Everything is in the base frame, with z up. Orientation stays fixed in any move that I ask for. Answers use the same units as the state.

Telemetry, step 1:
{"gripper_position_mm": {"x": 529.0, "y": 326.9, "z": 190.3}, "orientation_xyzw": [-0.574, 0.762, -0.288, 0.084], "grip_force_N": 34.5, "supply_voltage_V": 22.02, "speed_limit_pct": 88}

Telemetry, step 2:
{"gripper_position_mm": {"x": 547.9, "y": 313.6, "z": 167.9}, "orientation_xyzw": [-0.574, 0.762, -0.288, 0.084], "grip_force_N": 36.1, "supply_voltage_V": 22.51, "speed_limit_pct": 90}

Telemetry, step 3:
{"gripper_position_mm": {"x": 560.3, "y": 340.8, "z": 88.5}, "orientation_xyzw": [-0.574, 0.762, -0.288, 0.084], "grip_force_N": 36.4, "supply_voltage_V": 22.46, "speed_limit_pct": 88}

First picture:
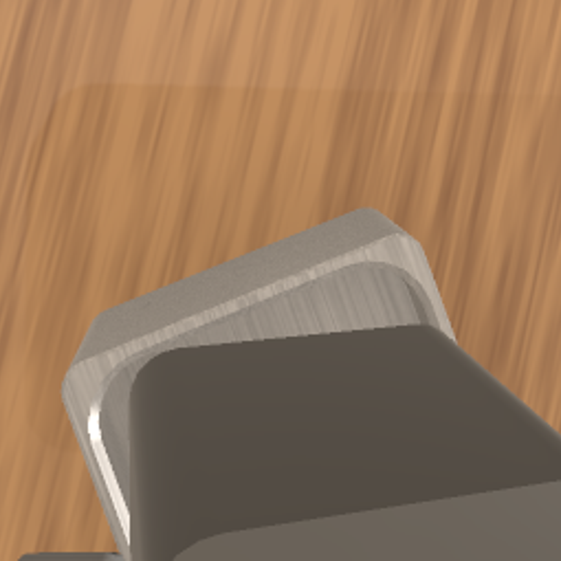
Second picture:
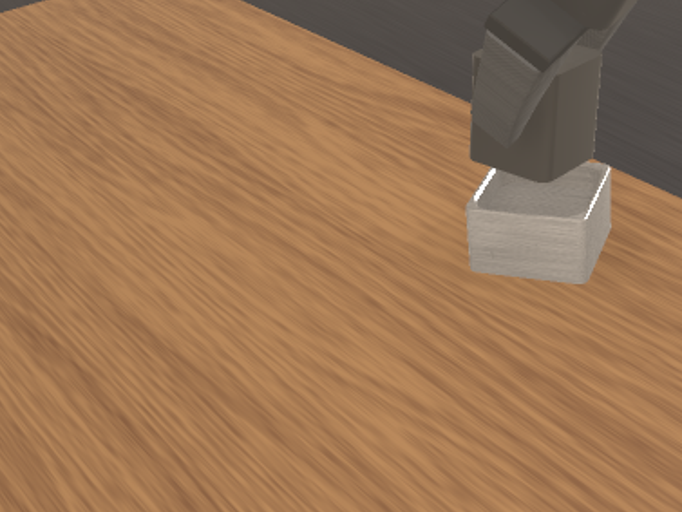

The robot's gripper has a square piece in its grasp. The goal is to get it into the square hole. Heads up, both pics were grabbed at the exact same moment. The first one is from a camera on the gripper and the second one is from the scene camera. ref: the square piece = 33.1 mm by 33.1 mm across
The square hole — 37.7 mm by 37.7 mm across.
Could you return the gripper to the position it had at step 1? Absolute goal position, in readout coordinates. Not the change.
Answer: {"x": 529.0, "y": 326.9, "z": 190.3}
